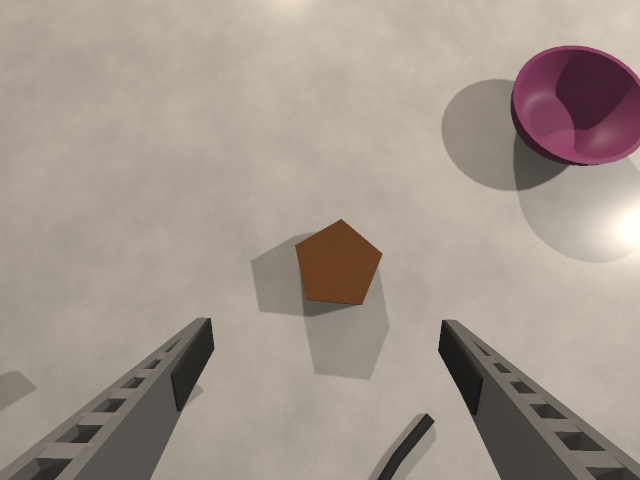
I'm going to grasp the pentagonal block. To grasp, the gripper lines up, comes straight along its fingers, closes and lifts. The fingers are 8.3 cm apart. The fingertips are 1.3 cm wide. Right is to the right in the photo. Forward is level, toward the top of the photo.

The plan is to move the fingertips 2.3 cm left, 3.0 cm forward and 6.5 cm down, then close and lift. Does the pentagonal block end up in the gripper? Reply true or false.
false

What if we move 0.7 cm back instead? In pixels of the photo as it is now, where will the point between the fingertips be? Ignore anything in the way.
(325, 354)
